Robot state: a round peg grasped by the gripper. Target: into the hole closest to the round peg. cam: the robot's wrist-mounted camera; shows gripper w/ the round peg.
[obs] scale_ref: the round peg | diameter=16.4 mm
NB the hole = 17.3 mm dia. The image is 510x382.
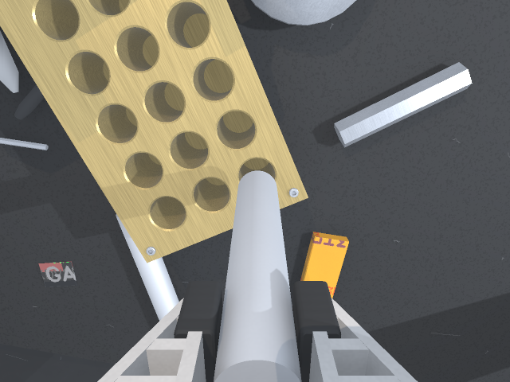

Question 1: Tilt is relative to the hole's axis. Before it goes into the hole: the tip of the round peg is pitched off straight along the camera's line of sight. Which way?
Toward the lens
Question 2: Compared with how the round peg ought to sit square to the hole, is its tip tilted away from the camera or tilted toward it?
Toward it
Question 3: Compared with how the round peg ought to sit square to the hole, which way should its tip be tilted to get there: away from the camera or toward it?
Away from the camera
